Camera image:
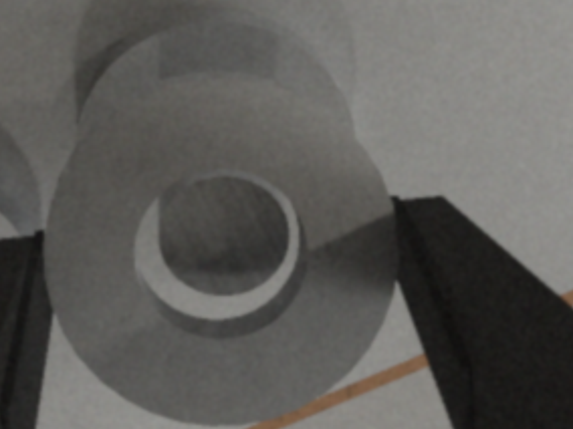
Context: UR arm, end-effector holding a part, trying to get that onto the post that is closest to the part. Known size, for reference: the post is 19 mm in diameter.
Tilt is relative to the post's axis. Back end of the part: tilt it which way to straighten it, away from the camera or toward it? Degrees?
Away from the camera, 11.3°
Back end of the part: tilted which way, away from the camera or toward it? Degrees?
Toward the camera, 11.3°
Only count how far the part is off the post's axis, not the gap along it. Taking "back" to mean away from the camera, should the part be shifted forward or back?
back
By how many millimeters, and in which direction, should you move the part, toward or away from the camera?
2.2 mm away from the camera
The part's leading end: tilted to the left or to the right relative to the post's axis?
Left
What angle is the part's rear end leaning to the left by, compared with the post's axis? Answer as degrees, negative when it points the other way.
-2.9
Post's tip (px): (223, 237)
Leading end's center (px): (216, 238)
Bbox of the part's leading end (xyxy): [48, 71, 384, 401]
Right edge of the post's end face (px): (289, 230)
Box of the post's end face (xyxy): [158, 176, 289, 296]
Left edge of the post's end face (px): (158, 243)
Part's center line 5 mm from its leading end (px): (219, 247)
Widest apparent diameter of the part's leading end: 338 px
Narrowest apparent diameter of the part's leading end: 328 px
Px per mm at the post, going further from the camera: 6.3
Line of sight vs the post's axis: 25.3 deg
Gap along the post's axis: 4.9 mm
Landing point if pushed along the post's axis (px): (214, 224)
